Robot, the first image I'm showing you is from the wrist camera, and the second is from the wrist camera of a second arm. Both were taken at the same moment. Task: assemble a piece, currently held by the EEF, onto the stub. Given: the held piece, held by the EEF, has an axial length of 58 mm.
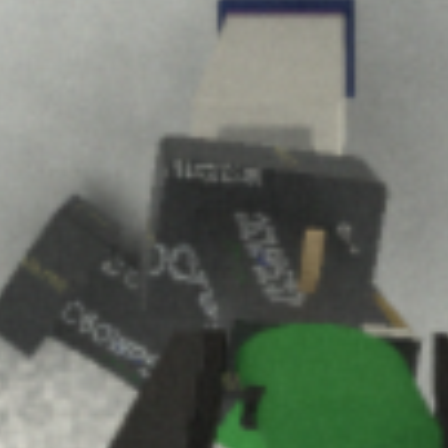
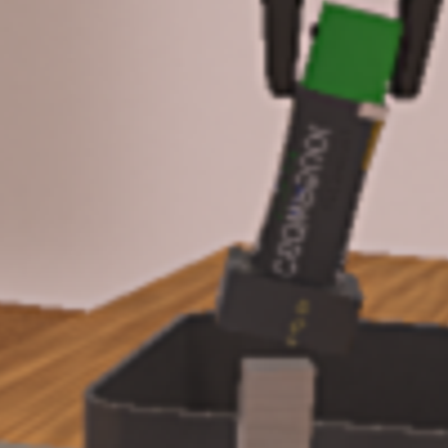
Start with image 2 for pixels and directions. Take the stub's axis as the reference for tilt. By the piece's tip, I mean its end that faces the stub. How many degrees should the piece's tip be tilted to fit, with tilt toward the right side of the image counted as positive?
11°
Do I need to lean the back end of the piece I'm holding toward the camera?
Yes.
